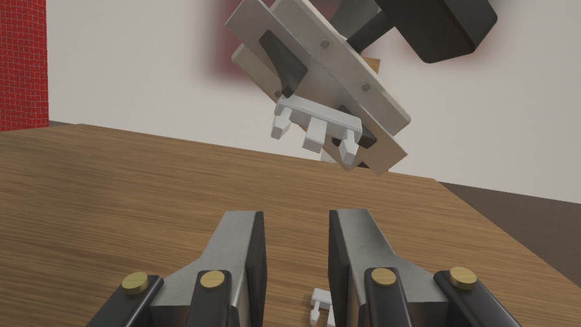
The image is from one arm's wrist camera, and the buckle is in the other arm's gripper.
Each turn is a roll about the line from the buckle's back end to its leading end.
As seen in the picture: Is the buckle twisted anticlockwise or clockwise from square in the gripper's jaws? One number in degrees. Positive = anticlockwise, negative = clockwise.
25

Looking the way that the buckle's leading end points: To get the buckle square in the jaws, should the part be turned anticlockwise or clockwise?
Anticlockwise

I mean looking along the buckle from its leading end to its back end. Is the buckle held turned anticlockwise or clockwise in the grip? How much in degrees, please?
Anticlockwise, 25 degrees
